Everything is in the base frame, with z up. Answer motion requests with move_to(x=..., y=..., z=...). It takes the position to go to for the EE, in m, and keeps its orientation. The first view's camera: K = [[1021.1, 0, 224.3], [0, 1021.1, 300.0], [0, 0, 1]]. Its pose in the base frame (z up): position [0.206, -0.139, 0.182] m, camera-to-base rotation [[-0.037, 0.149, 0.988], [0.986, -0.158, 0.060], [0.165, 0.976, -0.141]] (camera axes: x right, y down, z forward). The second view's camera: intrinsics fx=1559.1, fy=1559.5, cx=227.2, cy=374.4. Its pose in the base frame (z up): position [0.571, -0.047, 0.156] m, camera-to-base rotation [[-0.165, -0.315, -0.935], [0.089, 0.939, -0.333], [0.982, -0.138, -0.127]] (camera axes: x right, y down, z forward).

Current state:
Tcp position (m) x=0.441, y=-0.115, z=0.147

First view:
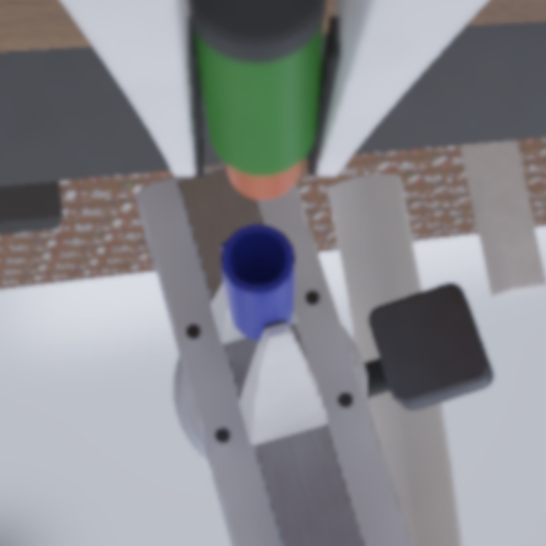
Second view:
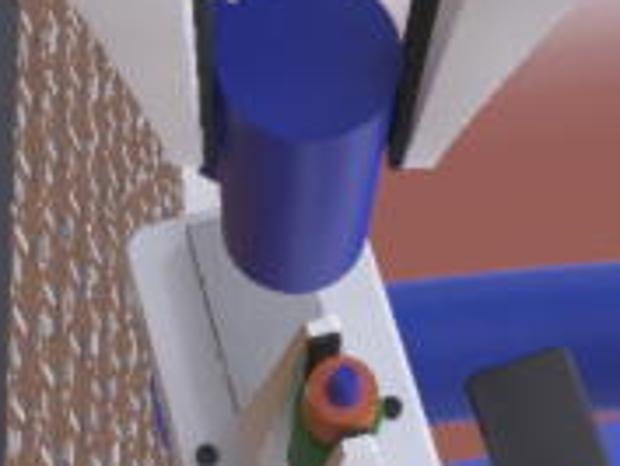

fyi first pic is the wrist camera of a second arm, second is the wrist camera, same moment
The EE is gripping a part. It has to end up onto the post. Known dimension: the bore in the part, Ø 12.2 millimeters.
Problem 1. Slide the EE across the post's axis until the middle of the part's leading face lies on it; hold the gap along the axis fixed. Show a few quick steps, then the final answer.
Now at x=0.441, y=-0.115, z=0.147
Move by x=-0.001, y=0.001, z=0.009
x: 0.441 - 0.001 = 0.440
y: -0.115 + 0.001 = -0.114
z: 0.147 + 0.009 = 0.156
So: move_to(x=0.440, y=-0.114, z=0.156)

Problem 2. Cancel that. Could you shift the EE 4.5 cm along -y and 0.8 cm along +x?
move_to(x=0.449, y=-0.160, z=0.147)
